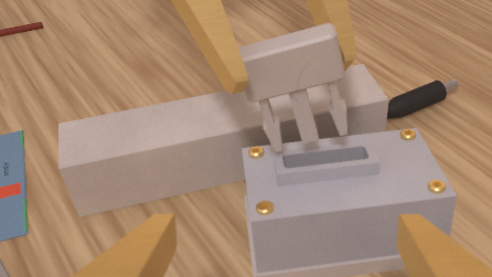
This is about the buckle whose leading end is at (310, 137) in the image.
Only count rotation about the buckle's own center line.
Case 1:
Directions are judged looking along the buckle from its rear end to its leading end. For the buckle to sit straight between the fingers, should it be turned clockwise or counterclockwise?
Counterclockwise
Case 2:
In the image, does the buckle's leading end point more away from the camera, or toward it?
Away
